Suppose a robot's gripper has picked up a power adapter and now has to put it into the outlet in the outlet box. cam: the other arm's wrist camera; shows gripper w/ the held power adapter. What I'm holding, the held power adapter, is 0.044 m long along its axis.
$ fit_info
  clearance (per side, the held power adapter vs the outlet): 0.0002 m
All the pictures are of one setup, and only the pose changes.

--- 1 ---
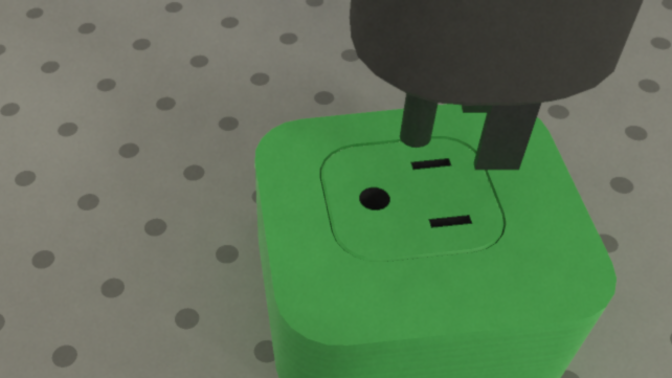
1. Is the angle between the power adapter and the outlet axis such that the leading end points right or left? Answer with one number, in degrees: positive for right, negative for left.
1
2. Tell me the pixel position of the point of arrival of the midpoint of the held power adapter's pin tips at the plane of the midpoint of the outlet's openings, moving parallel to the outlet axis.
(440, 194)
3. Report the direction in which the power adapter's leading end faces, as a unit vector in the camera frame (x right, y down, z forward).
[0.05, 0.62, 0.78]

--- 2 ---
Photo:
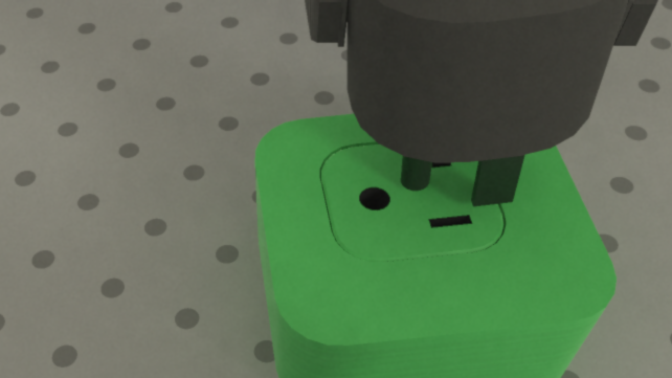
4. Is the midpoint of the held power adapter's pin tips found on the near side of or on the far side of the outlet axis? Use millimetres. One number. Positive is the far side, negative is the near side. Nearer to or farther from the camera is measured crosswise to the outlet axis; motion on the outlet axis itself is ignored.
4.8
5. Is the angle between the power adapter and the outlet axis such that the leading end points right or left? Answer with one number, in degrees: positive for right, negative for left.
4
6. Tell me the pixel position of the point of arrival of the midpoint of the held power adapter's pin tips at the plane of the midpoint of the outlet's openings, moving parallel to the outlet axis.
(449, 180)
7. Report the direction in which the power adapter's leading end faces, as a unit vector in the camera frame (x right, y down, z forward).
[0.11, 0.60, 0.79]

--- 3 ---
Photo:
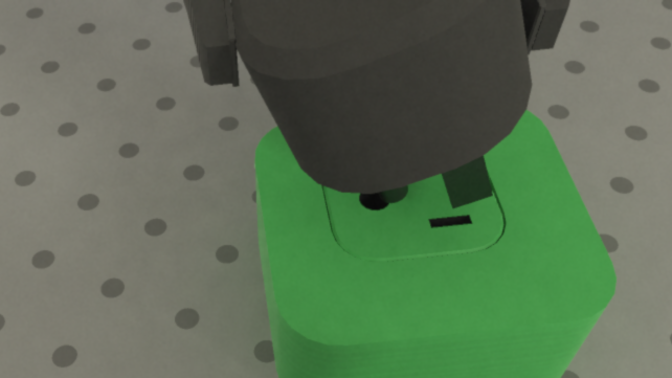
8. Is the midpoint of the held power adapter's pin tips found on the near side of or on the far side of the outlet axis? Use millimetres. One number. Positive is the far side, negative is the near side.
1.1
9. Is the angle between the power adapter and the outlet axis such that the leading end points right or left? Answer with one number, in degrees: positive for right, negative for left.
19
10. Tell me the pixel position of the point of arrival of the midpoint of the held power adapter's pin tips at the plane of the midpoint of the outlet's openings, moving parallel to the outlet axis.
(426, 193)
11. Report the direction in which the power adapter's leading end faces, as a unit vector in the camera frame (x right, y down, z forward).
[0.40, 0.52, 0.76]

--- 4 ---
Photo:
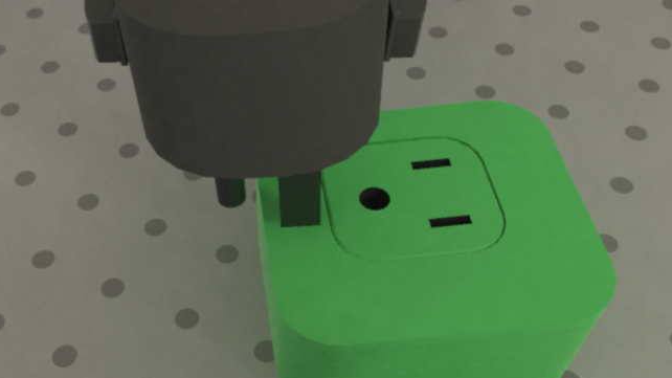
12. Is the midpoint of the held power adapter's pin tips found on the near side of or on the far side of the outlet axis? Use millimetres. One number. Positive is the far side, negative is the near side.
-3.9
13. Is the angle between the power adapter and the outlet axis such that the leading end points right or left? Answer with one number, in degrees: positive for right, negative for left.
2
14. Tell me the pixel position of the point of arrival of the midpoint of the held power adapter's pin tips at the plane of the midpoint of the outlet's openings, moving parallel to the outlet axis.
(267, 201)
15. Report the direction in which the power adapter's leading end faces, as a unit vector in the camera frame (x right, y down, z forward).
[0.08, 0.63, 0.77]
